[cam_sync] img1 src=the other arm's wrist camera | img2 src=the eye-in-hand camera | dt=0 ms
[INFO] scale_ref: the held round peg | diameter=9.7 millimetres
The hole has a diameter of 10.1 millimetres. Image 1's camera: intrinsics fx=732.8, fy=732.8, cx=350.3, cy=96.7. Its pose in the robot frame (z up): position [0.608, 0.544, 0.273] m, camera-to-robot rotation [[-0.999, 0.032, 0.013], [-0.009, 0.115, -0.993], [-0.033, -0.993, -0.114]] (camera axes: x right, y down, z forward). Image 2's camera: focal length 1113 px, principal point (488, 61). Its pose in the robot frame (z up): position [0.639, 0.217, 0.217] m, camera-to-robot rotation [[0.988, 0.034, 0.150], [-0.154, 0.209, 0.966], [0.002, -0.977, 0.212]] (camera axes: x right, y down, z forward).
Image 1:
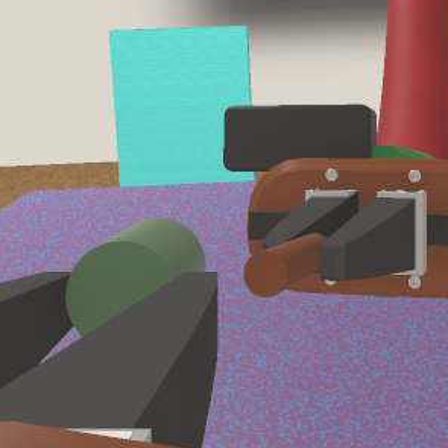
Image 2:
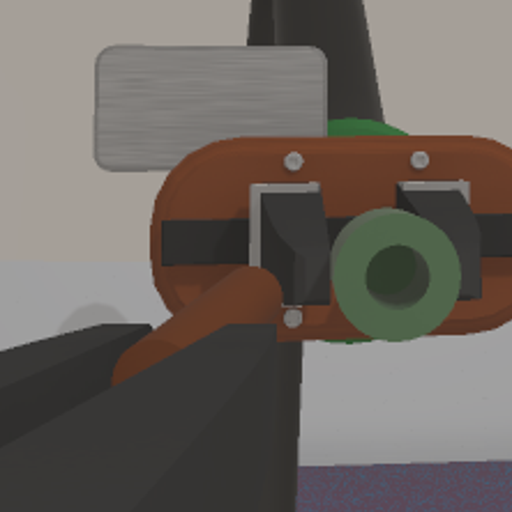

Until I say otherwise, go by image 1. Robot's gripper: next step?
Swing the held round peg's rear end 11 deg left and 5 deg up in the image, pivoting on its tip. Shift the held round peg 22.4 mm left and 2.3 mm up in the image. Then push it straight in.
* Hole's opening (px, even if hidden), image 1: (158, 264)
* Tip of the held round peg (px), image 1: (265, 274)
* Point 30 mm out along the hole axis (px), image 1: (189, 237)
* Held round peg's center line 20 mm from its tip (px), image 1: (290, 262)
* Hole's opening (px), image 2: (397, 277)
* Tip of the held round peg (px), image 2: (250, 297)
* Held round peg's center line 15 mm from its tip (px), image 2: (224, 320)
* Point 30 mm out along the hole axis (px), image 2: (417, 299)
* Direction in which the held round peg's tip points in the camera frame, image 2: [0.03, 0.00, 1.00]
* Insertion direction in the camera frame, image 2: [-0.17, 0.10, 0.98]
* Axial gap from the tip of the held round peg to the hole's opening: 1.2 mm
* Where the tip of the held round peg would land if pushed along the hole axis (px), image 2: (251, 296)
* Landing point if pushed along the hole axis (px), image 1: (264, 275)

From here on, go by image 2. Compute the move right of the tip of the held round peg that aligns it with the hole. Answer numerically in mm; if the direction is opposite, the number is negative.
22.4

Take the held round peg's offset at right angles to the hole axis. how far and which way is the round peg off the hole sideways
22.4 mm left

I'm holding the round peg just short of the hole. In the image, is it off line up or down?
down

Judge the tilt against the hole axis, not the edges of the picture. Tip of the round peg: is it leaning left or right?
Right.

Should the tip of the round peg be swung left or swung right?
It should be swung left.
